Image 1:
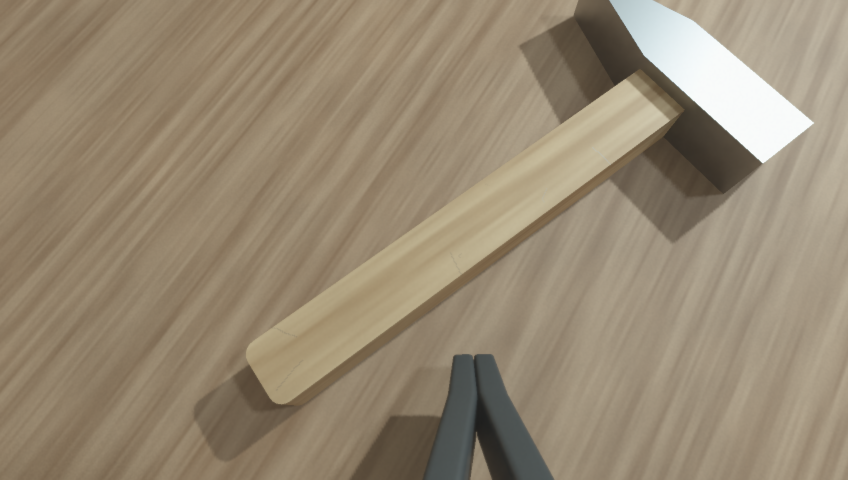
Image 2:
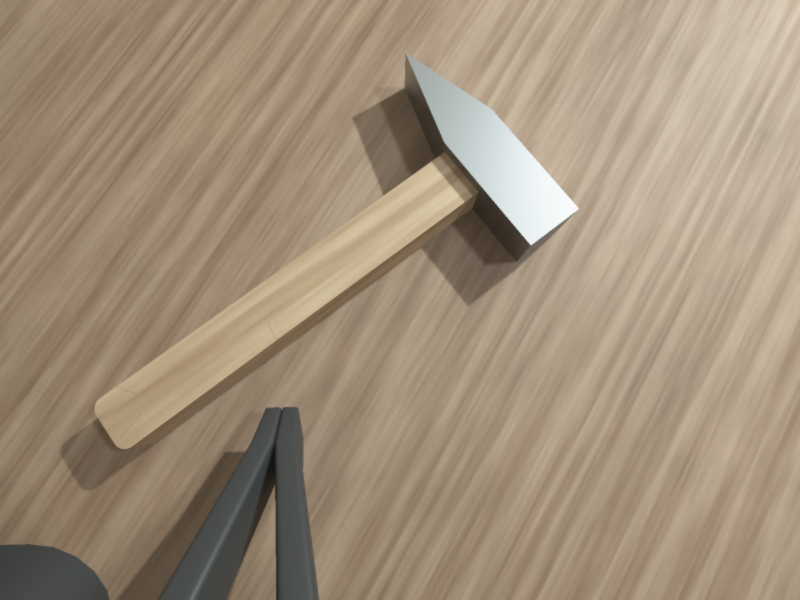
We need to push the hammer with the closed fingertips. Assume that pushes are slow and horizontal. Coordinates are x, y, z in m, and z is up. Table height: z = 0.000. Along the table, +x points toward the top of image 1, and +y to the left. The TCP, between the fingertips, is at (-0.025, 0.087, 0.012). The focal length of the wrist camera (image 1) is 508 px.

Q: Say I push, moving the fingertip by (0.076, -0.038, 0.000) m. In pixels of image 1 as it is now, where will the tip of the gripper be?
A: (577, 148)

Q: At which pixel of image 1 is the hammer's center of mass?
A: (664, 101)

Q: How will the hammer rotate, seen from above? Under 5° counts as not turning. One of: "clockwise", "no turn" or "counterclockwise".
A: clockwise
